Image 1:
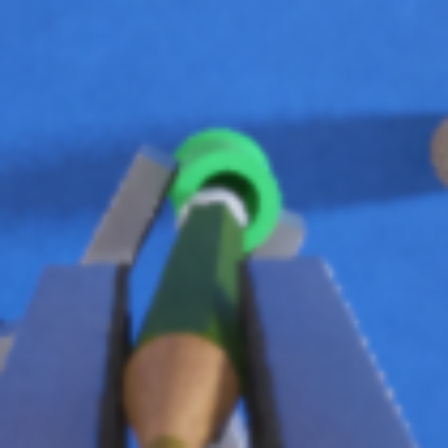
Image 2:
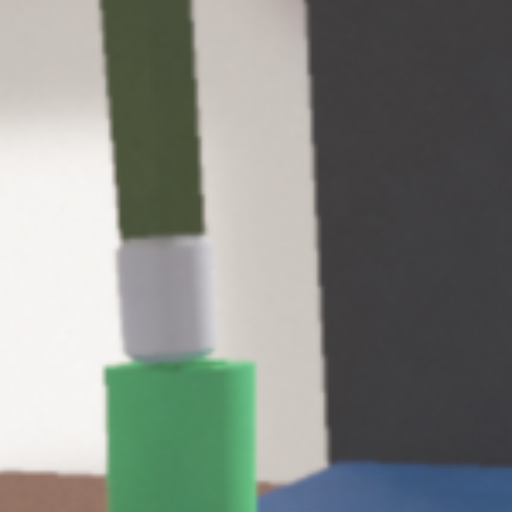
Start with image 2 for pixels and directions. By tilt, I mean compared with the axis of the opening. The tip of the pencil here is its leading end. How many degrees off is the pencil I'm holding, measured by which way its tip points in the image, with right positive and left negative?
2.6°

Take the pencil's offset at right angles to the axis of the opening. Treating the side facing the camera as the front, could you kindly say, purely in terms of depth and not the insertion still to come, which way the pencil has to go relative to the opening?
Toward the back

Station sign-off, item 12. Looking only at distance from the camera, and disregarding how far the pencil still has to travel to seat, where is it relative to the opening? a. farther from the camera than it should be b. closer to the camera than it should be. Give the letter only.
b

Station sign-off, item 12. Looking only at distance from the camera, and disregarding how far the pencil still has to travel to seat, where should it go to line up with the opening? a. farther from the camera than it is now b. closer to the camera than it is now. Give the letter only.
a

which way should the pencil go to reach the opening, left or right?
right

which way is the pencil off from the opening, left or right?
left
